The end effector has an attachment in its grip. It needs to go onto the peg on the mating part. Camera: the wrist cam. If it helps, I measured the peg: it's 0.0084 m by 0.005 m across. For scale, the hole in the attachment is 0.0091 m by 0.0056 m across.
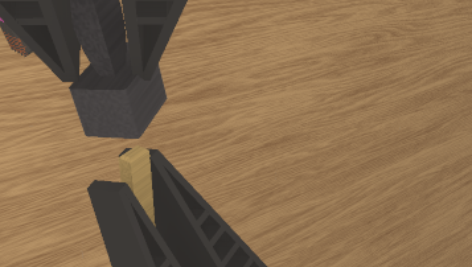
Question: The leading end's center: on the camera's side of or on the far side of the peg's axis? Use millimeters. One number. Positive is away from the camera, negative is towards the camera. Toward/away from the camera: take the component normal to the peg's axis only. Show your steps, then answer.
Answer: Leading end at (127, 116), peg at (133, 151)
Gap along the axis ≈ 23.7 mm
Pushed straight on, it lands at (134, 191)
Its miss has a component of 39.6 px towards the camera
Scale that way ≈ 1.97 px/mm
Offset = 39.6 / 1.97 = 20.1 mm
So: -20.1

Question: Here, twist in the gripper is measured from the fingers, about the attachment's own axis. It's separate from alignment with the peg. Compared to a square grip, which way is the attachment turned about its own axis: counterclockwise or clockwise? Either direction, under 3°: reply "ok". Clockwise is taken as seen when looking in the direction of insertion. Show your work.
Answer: Across its leading end, its midline runs from (100, 115) to (154, 118)
Square in the fingers, that would run from (97, 122) to (157, 111)
So it's rolled about 22° clockwise
So: clockwise

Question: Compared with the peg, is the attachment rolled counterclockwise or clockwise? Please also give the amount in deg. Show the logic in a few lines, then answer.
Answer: Across its leading end, its midline runs from (100, 115) to (154, 118)
Matched to the peg, that would run from (105, 111) to (149, 123)
So it's rolled about 17° counterclockwise
So: 17° counterclockwise

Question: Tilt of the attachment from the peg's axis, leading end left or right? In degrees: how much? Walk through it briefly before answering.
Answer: Leading end at (127, 116)
30 mm back along its center line: (95, 8)
If it were straight, that would be at (116, 5)
The difference has a component of 21.5 px left
At about 4.35 px/mm, that's 21.5 / 4.35 = 4.9 mm
Its tail end leans asin(4.9 / 30) = 9° that way, so its leading end points right
So: 9° right

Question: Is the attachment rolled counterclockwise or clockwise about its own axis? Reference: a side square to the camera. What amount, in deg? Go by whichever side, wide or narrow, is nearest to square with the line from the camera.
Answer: 33° clockwise
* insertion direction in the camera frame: [0.02, 0.83, 0.56]
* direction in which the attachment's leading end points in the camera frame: [0.19, 0.80, 0.57]
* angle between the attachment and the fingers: 35°
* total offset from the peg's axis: 20.1 mm
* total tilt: 9°
